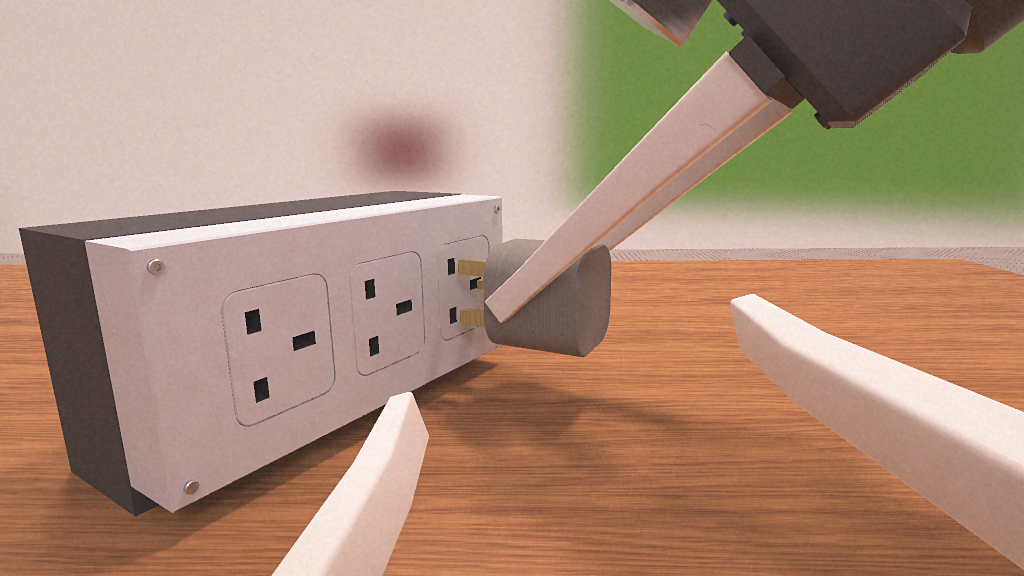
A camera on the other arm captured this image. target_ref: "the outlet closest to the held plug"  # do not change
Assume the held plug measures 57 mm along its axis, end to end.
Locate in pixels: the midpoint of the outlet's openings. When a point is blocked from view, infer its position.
(465, 286)
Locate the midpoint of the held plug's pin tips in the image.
(472, 286)
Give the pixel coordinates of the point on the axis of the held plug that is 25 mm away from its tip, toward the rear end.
(522, 291)
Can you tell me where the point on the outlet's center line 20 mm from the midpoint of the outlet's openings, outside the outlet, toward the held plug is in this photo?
(502, 292)
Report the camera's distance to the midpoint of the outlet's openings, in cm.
26.0 cm
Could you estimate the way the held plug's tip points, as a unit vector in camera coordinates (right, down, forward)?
[-0.89, -0.09, 0.45]
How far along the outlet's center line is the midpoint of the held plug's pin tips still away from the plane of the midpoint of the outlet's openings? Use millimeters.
4 mm
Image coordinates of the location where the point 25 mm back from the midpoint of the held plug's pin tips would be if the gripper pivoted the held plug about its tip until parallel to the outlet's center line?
(519, 293)
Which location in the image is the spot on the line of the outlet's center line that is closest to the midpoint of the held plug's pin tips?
(473, 287)
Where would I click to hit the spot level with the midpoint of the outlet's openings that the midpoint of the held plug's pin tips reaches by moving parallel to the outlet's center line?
(464, 285)
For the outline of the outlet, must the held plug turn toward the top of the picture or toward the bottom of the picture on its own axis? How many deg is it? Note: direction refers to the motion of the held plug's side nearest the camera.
0°
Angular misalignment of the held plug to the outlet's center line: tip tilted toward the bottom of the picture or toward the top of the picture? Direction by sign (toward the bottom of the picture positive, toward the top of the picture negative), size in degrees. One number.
2
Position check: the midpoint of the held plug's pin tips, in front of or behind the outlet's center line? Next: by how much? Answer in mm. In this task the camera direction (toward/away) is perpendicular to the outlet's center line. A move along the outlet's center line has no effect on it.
1 mm in front
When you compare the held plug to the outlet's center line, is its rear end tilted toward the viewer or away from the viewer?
Away
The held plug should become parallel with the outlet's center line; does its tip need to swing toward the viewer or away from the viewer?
Away
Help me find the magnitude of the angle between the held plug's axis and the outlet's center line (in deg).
6
